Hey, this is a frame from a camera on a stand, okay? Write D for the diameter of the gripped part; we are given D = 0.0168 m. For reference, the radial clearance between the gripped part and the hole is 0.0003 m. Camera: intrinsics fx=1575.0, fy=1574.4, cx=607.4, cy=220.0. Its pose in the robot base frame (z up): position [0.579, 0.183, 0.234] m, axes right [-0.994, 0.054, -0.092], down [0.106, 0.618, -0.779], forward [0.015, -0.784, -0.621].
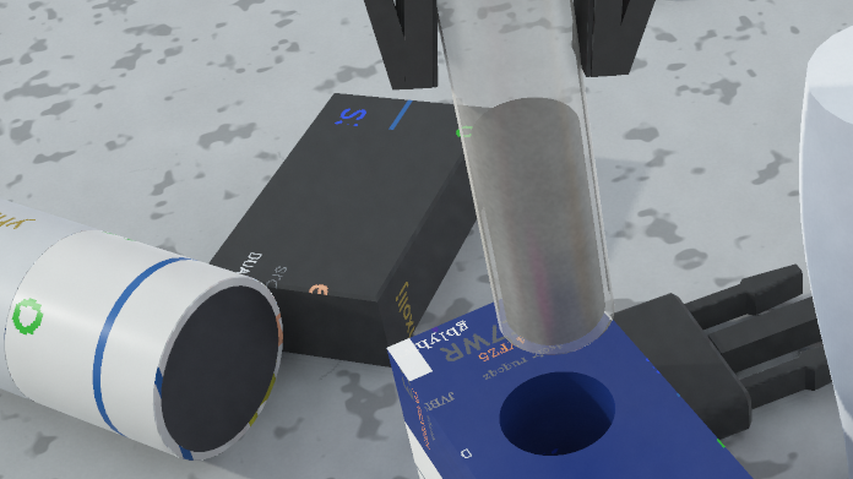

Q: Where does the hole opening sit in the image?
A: (557, 412)
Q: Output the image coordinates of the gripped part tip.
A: (557, 317)
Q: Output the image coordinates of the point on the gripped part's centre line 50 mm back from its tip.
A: (507, 23)
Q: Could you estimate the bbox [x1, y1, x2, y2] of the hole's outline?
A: [499, 371, 614, 455]
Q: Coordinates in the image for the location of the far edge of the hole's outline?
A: (551, 372)
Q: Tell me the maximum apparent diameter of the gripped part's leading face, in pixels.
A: 105 px
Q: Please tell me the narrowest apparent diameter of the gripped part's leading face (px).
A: 71 px
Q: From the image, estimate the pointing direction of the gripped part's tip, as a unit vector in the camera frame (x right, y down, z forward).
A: [0.10, 0.77, 0.64]
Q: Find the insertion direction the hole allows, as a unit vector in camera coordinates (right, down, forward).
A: [0.09, 0.78, 0.62]
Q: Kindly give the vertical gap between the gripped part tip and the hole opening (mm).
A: 17 mm
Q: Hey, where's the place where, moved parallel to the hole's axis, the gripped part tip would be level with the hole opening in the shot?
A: (569, 400)
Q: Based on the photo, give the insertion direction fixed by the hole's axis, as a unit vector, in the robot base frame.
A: [0.00, 0.00, -1.00]
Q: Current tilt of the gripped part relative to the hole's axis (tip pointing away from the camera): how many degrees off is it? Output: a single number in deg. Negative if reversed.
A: 1
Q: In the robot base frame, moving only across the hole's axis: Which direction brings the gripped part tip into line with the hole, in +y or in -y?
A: +y
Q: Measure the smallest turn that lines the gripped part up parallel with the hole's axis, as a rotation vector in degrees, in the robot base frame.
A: [1, -1, 0]
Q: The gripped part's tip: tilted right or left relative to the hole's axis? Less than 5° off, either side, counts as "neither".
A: neither
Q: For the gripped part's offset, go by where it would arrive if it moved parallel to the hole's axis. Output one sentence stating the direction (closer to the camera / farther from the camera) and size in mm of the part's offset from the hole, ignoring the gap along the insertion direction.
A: The part is 2 mm farther from the camera.
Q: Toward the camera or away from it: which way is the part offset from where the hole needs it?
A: Away
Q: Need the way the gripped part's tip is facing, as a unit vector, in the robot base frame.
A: [-0.01, -0.02, -1.00]
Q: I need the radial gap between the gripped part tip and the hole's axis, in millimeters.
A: 3 mm
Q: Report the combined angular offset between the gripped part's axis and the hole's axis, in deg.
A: 1°
